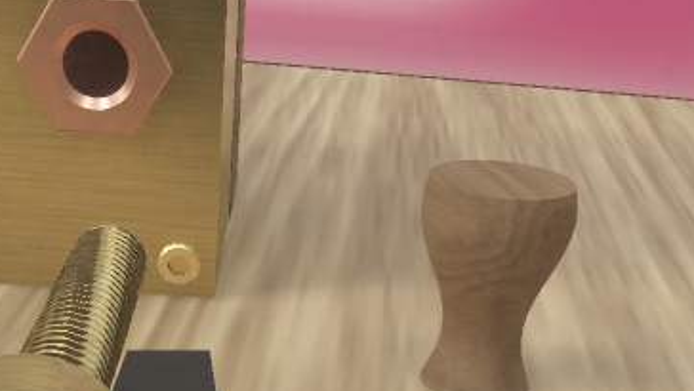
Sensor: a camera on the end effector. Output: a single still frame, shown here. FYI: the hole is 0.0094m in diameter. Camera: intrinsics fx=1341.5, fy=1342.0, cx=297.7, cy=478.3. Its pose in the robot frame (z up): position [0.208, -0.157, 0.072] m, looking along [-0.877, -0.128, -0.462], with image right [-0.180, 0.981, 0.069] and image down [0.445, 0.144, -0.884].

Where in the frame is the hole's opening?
(94,66)
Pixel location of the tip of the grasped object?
(109,260)
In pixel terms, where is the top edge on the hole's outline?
(92,31)
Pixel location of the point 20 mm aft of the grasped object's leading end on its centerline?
(81,330)
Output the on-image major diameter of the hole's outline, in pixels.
70
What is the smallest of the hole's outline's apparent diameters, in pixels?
65
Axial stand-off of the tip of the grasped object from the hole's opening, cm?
Unclear from nearly end-on: probably 4.90 to 7.00 cm. A look from the side would help.
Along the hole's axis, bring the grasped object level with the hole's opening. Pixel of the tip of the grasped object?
(166,122)
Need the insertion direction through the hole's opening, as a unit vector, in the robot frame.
[-0.98, -0.17, 0.00]
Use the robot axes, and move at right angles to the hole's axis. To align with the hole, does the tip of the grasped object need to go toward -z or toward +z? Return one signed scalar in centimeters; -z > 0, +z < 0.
-0.71
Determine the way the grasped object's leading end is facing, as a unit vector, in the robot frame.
[-0.98, -0.18, -0.01]
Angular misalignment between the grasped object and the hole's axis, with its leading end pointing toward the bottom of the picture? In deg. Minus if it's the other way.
1
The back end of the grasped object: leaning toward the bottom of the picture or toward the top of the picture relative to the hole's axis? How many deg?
1 degree up
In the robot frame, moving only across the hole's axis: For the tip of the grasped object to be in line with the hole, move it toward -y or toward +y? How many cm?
1.01 cm -y
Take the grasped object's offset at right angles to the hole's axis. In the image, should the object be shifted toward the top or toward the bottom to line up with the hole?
Toward the top
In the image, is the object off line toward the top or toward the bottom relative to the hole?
Toward the bottom
